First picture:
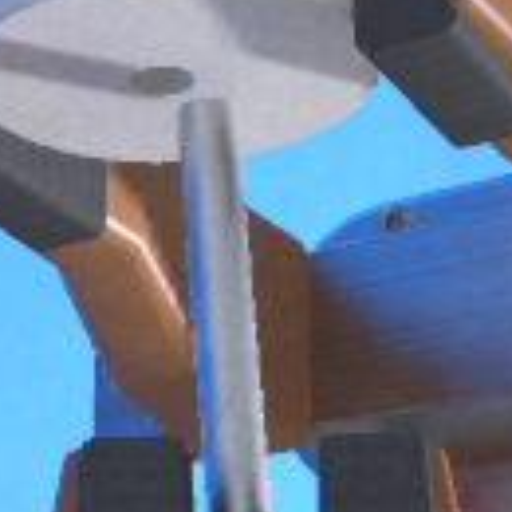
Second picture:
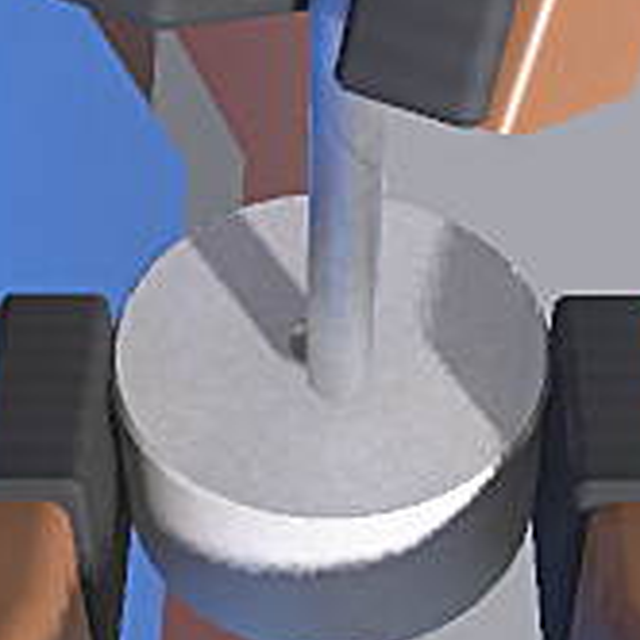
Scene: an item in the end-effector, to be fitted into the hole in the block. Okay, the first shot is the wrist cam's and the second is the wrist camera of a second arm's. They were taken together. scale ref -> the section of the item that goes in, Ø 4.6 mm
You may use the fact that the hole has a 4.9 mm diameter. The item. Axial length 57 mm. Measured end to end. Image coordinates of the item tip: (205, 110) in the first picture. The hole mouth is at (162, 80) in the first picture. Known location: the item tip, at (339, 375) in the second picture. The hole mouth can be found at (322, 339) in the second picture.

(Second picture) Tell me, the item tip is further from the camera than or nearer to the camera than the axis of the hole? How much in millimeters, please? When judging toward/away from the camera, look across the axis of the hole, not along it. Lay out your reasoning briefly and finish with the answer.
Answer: The second picture: tip at (339, 375), hole at (322, 339)
The first picture: tip at (205, 110), hole at (162, 80)
Let g be the gap along the axis, d the offset away from the second picture's camera, and s the offset to the right in the second picture
s ≈ 1.2 mm
In the second picture it looks -2.5 mm out along the axis: 0.65 g + 0.76 d - 0.01 s = -2.5
In the first picture it looks 2.2 mm out along the axis: 0.9 g - 0.37 d - 0.22 s = 2.2
Solving: g = 1.0 mm, d = -4.2 mm
=> Nearer, 4.2 mm
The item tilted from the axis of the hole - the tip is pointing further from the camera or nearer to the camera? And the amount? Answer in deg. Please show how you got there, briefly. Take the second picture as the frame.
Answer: If it were straight, the item would be seen about 40° from end-on
It's seen about 37° from end-on
Its rear end leans 40 - 37 = 3° nearer to the camera, so its tip points further from the camera
=> Further, 3°
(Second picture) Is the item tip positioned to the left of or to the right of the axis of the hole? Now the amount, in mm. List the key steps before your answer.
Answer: Tip at (339, 375), hole at (322, 339)
Gap along the axis ≈ 1.1 mm
Pushed straight in, it lands at (339, 384)
Its miss has a component of 16.5 px to the right
Scale that way ≈ 14.38 px/mm
Offset = 16.5 / 14.38 = 1.1 mm
=> Right, 1.1 mm
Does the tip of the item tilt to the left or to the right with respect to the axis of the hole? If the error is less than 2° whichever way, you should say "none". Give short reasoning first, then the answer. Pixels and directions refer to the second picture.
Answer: Tip at (339, 375)
20 mm back along its center line: (347, 172)
If it were straight, that would be at (338, 162)
The difference has a component of 8.0 px to the right
At about 16.79 px/mm, that's 8.0 / 16.79 = 0.5 mm
Its rear end leans asin(0.5 / 20) = 1° that way, so its tip points to the left
=> none
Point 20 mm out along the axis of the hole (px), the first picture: (171, 341)
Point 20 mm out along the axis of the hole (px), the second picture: (319, 128)
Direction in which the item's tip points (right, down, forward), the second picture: [-0.03, 0.62, 0.79]
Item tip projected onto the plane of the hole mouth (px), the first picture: (205, 97)
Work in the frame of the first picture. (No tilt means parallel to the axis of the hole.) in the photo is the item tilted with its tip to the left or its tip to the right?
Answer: left
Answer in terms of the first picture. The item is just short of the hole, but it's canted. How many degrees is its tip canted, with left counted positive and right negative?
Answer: +2°
